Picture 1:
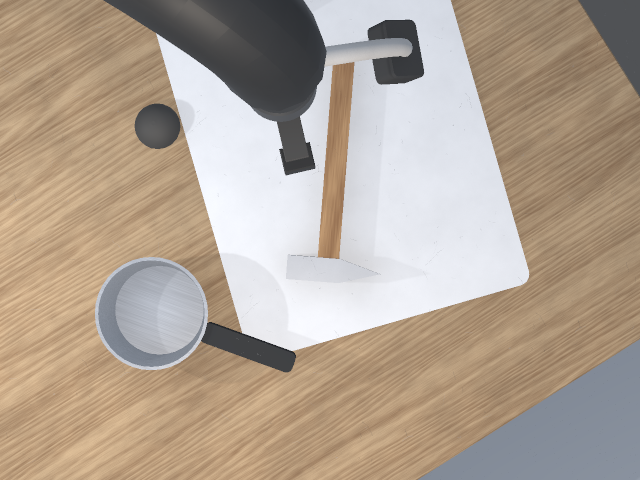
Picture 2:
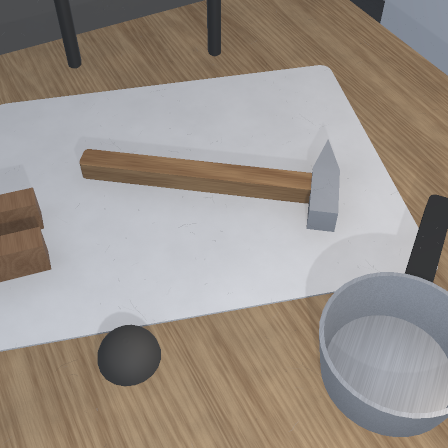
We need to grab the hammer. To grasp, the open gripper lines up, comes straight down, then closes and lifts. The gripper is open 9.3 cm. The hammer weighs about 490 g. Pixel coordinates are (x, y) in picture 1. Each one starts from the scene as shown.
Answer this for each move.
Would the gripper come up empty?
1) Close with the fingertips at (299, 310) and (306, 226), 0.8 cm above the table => No.
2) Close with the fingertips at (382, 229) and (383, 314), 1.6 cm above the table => Yes.
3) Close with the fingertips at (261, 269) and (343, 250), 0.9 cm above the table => No.
